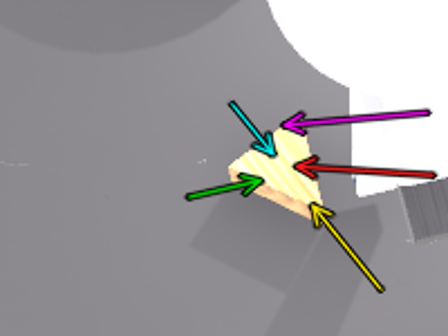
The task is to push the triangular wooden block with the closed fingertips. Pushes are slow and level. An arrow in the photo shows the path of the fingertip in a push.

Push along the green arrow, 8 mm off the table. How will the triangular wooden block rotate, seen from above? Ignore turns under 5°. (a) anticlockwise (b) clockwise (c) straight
b
